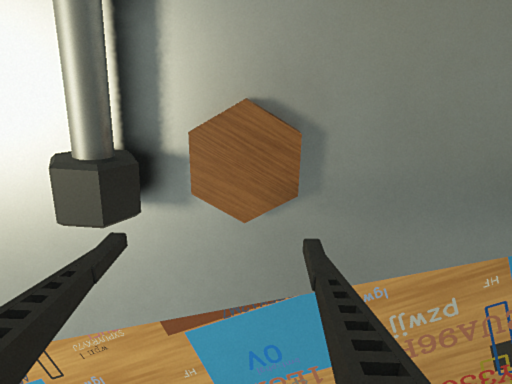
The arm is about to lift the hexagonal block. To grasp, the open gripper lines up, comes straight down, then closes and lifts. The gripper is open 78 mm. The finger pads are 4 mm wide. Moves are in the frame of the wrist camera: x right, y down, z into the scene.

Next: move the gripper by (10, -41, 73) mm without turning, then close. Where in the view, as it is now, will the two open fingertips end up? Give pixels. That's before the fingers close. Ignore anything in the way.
(186, 162) and (302, 165)

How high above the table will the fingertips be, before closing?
9 mm

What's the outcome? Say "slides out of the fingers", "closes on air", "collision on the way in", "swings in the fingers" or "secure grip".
secure grip

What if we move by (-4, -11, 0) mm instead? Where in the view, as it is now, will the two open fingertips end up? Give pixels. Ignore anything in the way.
(119, 215) and (294, 221)

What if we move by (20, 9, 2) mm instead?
(174, 259) and (347, 265)
